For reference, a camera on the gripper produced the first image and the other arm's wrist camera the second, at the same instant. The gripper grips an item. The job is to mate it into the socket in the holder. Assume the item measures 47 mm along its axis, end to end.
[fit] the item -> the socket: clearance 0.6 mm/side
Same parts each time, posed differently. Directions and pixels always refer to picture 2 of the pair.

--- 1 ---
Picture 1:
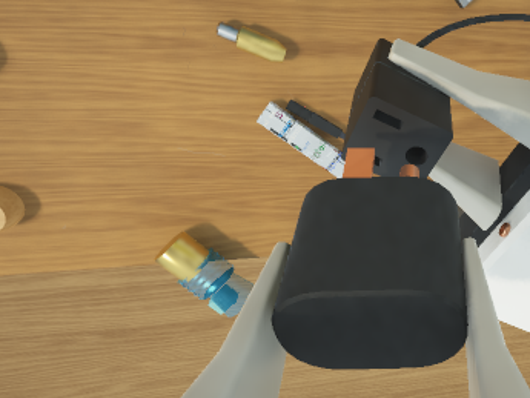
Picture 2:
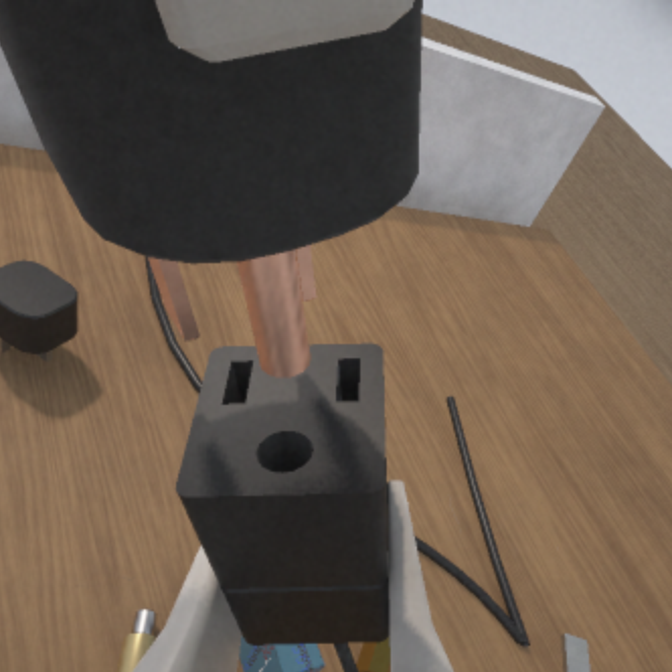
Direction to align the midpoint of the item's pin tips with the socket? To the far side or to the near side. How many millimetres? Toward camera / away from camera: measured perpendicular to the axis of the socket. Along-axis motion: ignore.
Near side, 2.1 mm
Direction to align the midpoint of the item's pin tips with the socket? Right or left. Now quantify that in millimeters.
Right, 1.2 mm
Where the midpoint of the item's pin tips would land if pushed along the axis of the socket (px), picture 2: (276,401)

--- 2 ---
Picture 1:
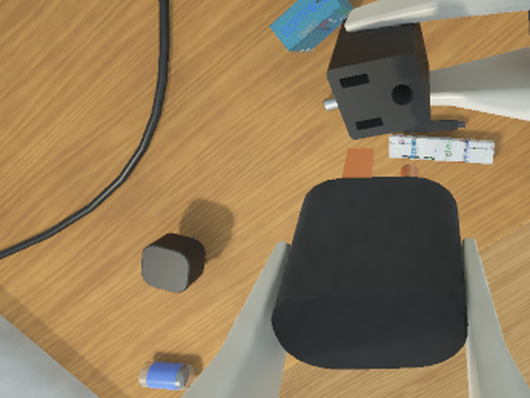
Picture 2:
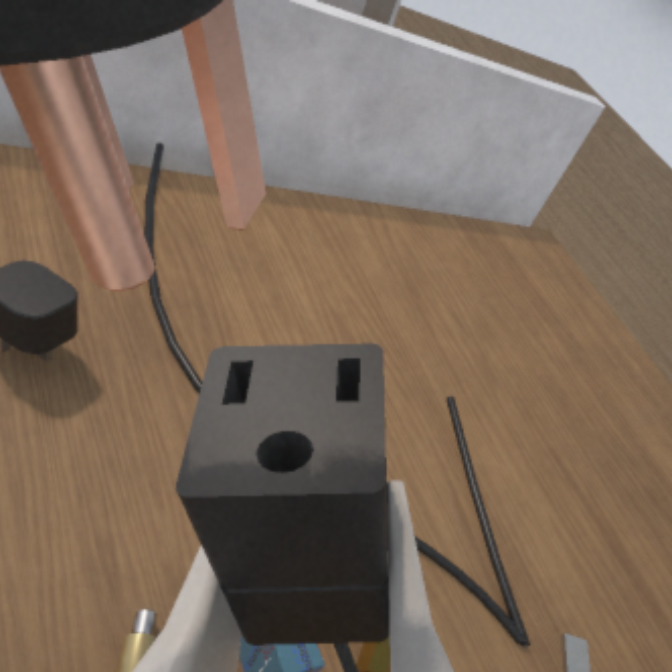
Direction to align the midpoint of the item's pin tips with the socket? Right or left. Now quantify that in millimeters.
Right, 8.0 mm
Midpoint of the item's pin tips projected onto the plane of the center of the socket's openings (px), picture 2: (213,414)

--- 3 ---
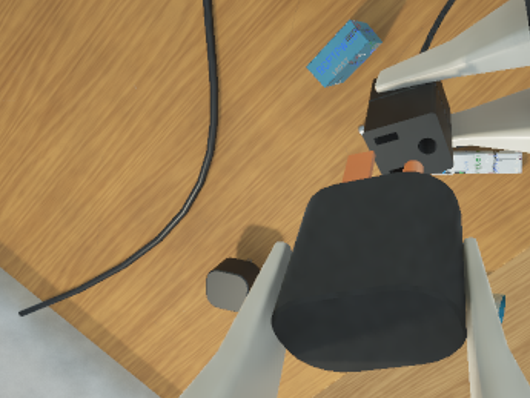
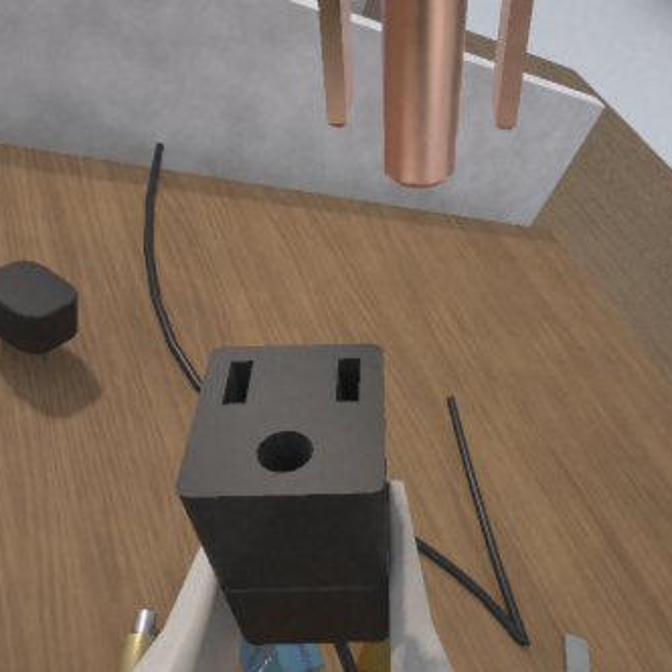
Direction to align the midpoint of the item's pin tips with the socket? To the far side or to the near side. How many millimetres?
Far side, 2.0 mm
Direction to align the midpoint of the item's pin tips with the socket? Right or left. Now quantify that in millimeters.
Left, 13.5 mm
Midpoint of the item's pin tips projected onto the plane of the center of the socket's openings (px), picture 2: (413,414)
